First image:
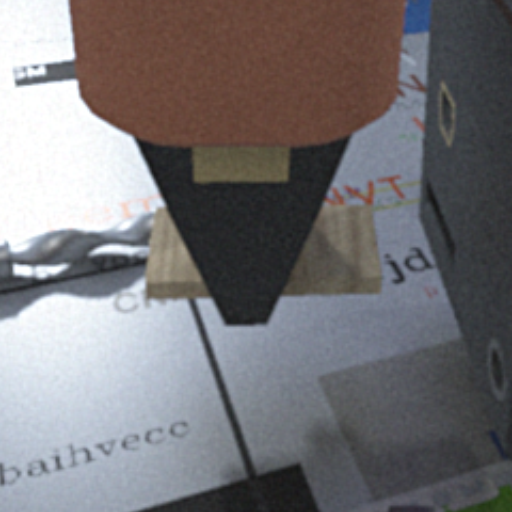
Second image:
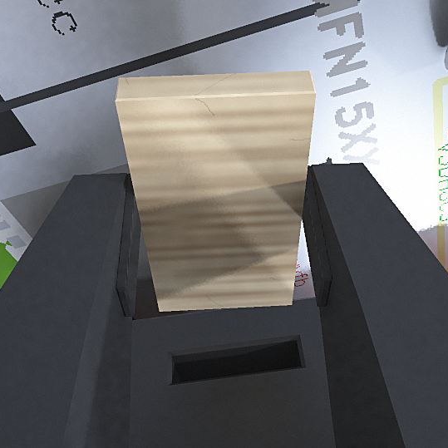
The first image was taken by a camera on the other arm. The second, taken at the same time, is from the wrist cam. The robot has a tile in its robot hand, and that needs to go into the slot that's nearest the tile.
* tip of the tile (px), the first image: (376, 247)
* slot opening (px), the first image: (439, 222)
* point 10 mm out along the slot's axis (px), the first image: (388, 227)
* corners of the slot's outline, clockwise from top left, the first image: (427, 178), (454, 246), (452, 269), (425, 200)
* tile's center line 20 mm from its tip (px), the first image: (270, 249)
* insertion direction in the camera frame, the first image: [0.97, -0.07, 0.21]
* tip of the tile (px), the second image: (225, 298)
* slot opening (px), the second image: (235, 359)
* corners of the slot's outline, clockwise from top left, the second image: (171, 354), (296, 338), (301, 364), (171, 381)
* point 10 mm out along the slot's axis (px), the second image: (229, 328)
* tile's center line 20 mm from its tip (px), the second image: (221, 217)
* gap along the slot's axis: 1.2 cm
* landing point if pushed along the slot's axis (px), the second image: (232, 337)
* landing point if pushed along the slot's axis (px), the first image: (438, 241)
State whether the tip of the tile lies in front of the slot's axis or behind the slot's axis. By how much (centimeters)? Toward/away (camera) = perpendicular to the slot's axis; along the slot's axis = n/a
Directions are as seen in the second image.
behind, 0.4 cm
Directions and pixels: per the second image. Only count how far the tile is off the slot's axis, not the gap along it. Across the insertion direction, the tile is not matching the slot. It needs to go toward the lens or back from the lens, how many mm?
Toward the lens, 4 mm.
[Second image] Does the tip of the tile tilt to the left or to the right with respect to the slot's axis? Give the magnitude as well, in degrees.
left, 4 degrees
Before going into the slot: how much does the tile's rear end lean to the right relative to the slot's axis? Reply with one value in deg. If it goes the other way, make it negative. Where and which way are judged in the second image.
4
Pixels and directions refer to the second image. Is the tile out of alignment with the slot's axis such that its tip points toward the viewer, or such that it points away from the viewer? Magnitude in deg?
away, 2 degrees
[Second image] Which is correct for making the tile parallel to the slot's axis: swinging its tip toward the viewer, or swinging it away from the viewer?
toward
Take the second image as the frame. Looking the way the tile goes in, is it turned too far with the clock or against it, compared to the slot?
With it
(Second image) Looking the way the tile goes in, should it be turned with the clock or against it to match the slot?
Against it
